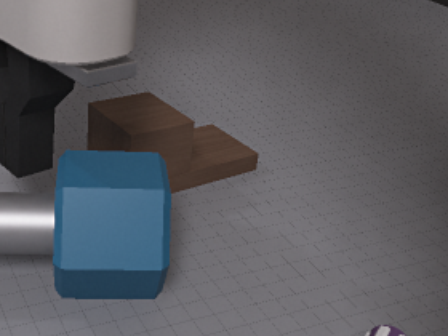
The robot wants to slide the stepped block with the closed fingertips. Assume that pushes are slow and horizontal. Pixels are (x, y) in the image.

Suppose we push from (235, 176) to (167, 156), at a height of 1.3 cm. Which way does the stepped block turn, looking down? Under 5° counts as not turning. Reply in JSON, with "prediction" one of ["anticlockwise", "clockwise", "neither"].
{"prediction": "clockwise"}
